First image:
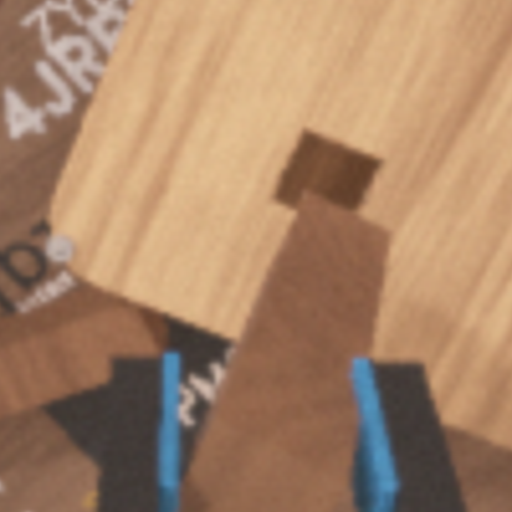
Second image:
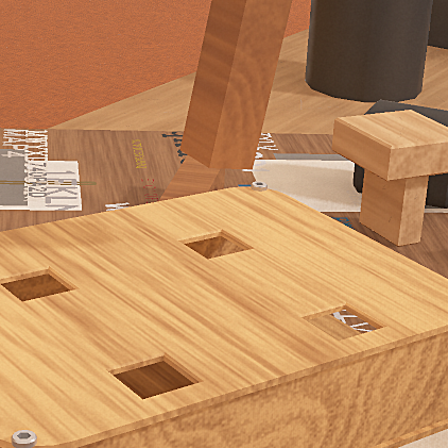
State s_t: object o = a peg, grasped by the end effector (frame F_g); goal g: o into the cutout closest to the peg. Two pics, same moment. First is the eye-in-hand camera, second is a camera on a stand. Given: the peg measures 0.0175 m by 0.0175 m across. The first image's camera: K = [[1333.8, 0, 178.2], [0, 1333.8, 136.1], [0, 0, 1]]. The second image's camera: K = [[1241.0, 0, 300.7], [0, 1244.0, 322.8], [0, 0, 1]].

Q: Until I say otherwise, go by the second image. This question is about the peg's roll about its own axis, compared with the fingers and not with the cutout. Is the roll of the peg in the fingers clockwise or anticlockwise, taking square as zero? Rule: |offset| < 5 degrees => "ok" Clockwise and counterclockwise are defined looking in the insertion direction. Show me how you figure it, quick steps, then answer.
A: Across its leading end, its midline runs from [194, 158] to [237, 160]
Square in the fingers, that would run from [201, 162] to [229, 157]
So it's rolled about 23° clockwise
So: clockwise

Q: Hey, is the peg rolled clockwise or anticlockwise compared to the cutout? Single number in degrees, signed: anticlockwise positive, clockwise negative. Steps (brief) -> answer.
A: Across its leading end, its midline runs from [194, 158] to [237, 160]
Matched to the cutout, that would run from [194, 159] to [237, 160]
So it's rolled about 1° clockwise
So: -1

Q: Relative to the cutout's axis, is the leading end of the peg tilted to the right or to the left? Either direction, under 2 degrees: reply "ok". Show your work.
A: Leading end at [216, 159]
50 mm back along its center line: [250, 7]
If it were straight, that would be at [224, 5]
The difference has a component of 26.1 px to the right
At about 3.21 px/mm, that's 26.1 / 3.21 = 8.1 mm
Its tail end leans asin(8.1 / 50) = 9° that way, so its leading end points to the left
So: left

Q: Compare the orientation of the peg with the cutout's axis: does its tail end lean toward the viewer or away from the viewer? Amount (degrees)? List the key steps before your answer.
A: If it were straight, the peg would be seen about 71° from end-on
It's seen about 75° from end-on
Its tail end leans 75 - 71 = 4° away from the viewer, so its leading end points toward the viewer
So: away, 4 degrees
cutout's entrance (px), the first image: [327, 183]
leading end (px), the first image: [329, 250]
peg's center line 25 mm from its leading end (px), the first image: [314, 298]
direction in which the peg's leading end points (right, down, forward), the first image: [0.21, -0.24, 0.95]
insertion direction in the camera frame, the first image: [0.06, -0.35, 0.94]
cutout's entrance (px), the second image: [214, 243]
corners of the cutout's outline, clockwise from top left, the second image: [177, 239], [221, 229], [252, 248], [208, 258]
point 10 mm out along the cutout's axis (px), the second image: [216, 215]
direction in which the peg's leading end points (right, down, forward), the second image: [-0.24, 0.90, 0.36]
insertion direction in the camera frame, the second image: [-0.08, 0.89, 0.44]
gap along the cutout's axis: 29.0 mm
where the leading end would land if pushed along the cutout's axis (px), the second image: [211, 241]
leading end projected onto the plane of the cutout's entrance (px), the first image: [322, 191]

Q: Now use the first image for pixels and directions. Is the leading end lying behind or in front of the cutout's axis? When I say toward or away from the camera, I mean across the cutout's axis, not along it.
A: behind

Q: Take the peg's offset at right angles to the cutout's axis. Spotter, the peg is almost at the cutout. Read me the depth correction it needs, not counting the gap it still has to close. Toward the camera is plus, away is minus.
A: +1.6 mm
